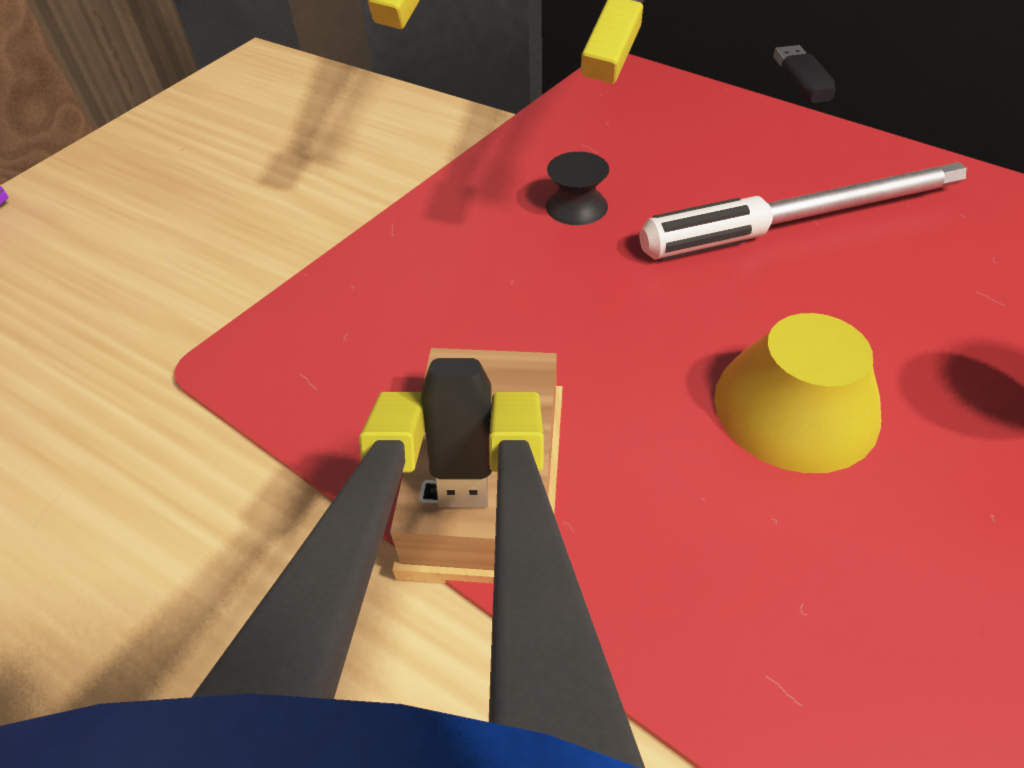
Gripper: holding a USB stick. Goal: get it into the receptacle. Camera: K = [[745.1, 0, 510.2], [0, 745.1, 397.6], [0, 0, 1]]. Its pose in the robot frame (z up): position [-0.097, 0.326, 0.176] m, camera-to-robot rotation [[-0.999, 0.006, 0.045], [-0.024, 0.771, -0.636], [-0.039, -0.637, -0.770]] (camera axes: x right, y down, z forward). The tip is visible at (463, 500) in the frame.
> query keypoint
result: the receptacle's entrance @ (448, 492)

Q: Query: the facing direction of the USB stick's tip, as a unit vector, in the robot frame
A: [0.03, 0.15, -0.99]
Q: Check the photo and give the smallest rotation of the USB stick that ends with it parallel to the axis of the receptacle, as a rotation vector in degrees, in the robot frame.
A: [-9, 2, 0]
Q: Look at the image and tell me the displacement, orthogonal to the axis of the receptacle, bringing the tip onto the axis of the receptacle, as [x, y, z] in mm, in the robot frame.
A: [3.9, -2.8, 0.0]
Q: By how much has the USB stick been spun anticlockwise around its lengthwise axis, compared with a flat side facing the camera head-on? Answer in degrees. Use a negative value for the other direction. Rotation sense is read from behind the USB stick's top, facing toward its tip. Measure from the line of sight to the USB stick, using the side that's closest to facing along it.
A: -6
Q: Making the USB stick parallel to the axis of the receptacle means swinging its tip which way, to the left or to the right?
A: Right
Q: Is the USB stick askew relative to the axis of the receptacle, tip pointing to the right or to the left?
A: Left
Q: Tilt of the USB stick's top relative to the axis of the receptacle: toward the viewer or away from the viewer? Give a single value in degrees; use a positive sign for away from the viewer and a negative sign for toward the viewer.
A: 8
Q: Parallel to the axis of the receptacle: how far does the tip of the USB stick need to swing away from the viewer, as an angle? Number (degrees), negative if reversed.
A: 8
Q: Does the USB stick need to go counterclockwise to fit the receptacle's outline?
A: No
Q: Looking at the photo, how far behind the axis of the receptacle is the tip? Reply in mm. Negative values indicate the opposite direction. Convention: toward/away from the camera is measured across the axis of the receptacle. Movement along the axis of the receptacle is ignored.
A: -3.6
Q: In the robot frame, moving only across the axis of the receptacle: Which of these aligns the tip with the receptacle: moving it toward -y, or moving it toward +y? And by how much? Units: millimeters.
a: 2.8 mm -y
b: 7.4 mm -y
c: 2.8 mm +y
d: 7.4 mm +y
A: a
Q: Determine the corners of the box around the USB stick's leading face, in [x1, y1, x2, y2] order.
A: [438, 493, 488, 508]
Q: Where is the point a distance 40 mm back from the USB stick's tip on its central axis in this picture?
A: (455, 374)
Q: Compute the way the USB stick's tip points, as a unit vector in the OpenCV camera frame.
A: [0.00, 0.75, 0.66]
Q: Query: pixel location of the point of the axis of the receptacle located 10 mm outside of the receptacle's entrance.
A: (444, 469)
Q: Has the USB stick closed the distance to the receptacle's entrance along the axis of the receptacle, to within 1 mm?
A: Yes
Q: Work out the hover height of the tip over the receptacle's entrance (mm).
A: 0.7 mm
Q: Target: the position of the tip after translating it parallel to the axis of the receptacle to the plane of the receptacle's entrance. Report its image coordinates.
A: (463, 502)
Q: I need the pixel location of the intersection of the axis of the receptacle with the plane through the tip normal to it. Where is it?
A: (448, 491)
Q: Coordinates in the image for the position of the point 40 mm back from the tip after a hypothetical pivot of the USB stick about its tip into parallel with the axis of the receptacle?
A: (446, 395)
